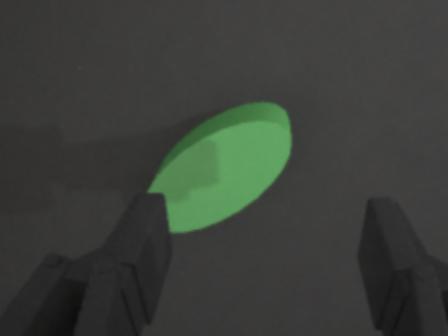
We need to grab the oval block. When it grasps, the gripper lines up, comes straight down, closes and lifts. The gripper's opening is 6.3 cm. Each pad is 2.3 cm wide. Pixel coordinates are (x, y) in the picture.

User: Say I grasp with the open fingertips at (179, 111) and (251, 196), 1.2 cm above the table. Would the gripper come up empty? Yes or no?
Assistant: No
